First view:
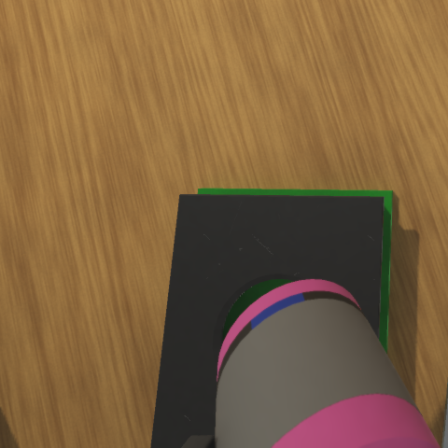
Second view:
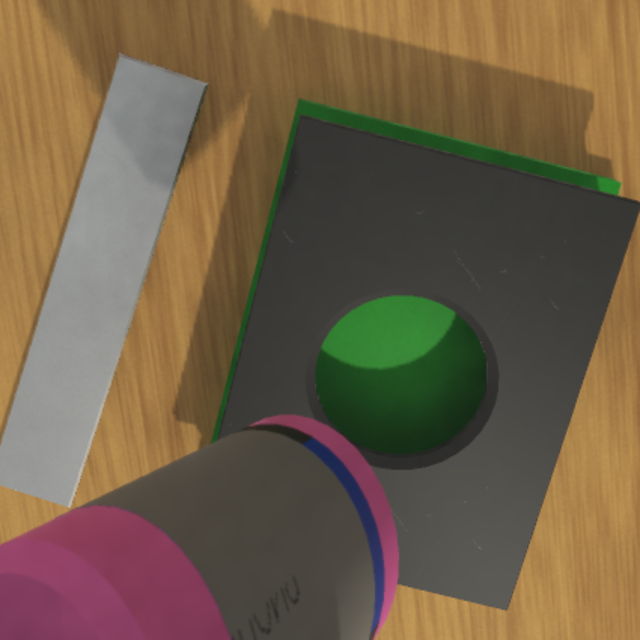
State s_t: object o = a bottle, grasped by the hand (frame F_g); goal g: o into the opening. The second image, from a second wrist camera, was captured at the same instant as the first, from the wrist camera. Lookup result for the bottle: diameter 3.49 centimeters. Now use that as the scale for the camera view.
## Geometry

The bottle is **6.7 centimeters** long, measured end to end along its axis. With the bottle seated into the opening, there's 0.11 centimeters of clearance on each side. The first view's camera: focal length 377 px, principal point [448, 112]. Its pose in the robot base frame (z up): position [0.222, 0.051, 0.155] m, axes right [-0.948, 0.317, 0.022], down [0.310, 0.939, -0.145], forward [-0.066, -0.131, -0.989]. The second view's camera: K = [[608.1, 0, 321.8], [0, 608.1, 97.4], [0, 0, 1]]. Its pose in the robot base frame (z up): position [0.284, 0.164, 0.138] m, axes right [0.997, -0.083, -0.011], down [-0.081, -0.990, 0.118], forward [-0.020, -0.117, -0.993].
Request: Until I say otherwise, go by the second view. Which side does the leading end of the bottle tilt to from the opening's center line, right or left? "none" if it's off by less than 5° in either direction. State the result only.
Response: Right
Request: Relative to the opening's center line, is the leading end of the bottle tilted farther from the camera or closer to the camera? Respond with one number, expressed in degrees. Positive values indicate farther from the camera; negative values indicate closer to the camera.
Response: 22
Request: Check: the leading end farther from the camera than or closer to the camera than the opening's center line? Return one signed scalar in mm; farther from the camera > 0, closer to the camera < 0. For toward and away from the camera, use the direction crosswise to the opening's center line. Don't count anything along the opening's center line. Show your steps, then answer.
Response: The second view: leading end at [301, 528], opening at [402, 381]
The first view: leading end at [295, 341], opening at [274, 337]
Let g be the gap along the axis, d the offset away from the second view's camera, and s the offset to the right in the second view
s ≈ -20.5 mm
In the second view it looks 18.7 mm out along the axis: 0.53 g + 0.84 d + 0.11 s = 18.7
In the first view it looks -2.8 mm out along the axis: 0.5 g - 0.4 d + 0.77 s = -2.8
Solving: g = 30.5 mm, d = 5.7 mm
Final answer: 5.7
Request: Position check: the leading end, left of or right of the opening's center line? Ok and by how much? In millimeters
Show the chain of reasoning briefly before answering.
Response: Leading end at [301, 528], opening at [402, 381]
Gap along the axis ≈ 30.5 mm
Pushed straight in, it lands at [307, 411]
Its miss has a component of 96.1 px left
Scale that way ≈ 4.68 px/mm
Offset = 96.1 / 4.68 = 20.5 mm
Final answer: Left, 20.5 mm
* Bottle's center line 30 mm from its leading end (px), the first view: [319, 434]
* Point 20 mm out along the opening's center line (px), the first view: [243, 369]
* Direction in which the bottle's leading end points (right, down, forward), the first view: [-0.51, -0.08, 0.86]
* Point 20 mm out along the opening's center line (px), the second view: [415, 445]
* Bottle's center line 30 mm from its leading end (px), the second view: [187, 628]
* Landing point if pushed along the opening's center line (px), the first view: [328, 300]
